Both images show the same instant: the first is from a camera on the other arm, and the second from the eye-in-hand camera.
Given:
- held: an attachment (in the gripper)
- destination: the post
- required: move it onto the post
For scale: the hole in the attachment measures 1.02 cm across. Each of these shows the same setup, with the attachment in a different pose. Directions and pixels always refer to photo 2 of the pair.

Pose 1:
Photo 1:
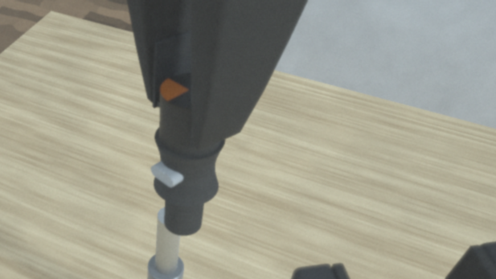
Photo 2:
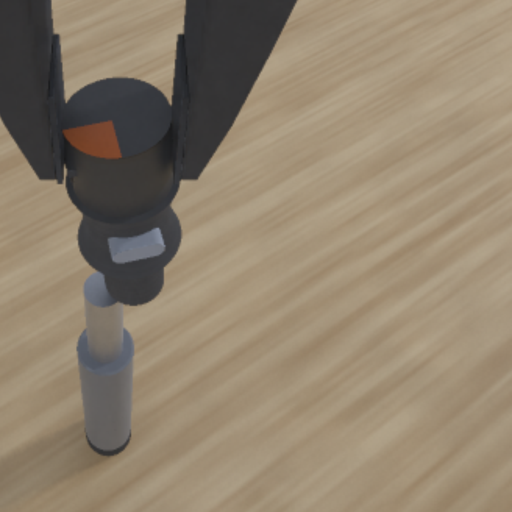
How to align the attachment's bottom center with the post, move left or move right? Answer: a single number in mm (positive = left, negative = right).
7.3
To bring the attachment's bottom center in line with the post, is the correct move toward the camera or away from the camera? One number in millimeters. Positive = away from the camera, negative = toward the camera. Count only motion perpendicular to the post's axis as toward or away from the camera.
-0.7

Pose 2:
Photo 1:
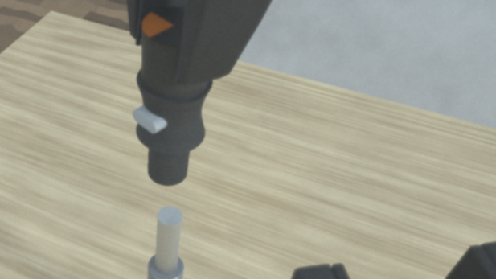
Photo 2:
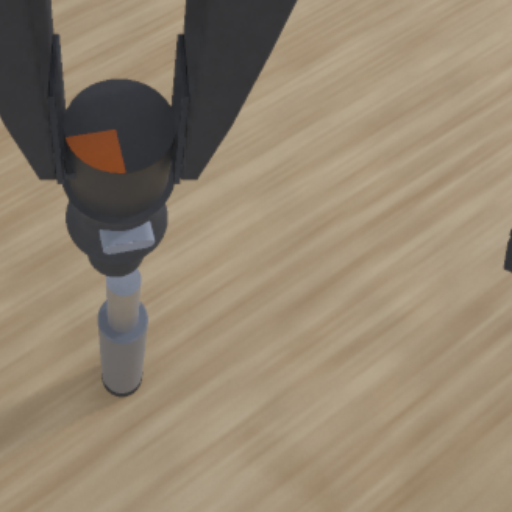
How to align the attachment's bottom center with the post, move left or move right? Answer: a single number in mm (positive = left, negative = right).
-2.0
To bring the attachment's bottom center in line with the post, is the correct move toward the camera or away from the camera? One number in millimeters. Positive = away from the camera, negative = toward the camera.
1.1
